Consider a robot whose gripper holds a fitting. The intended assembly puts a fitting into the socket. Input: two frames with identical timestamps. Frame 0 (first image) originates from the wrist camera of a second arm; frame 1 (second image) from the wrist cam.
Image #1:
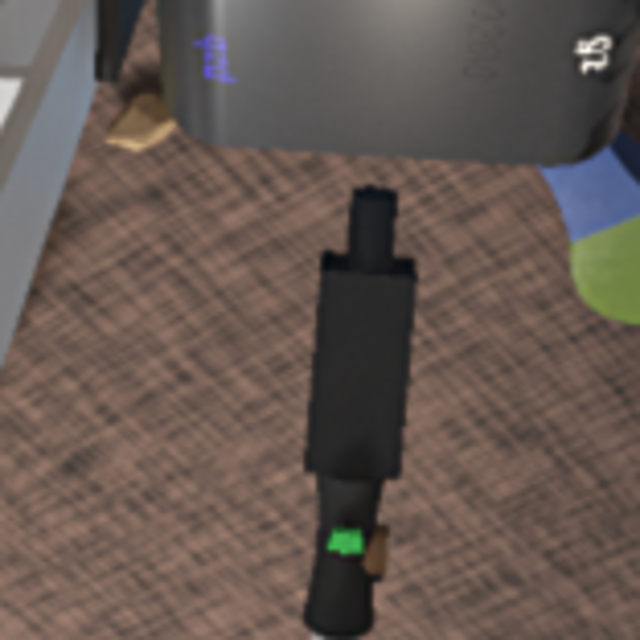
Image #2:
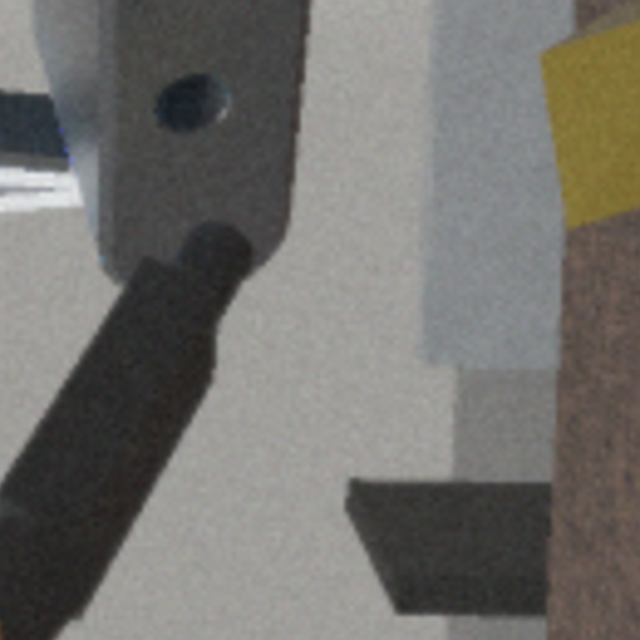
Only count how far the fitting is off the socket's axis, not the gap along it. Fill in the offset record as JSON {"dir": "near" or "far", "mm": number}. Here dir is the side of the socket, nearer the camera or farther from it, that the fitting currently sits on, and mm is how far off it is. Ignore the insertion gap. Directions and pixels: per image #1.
{"dir": "near", "mm": 1}
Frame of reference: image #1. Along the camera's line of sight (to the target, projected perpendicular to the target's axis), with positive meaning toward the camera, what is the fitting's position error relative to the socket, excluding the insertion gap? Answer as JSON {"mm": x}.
{"mm": 1}
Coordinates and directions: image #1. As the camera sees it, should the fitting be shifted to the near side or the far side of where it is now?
the far side
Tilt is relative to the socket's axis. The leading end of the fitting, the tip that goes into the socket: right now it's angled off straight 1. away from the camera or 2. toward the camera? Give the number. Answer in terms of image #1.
1
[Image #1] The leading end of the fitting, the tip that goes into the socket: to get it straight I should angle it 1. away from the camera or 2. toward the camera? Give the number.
2
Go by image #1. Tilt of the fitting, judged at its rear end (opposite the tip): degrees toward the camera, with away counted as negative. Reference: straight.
38°
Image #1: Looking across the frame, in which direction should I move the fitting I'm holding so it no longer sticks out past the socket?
To the right.
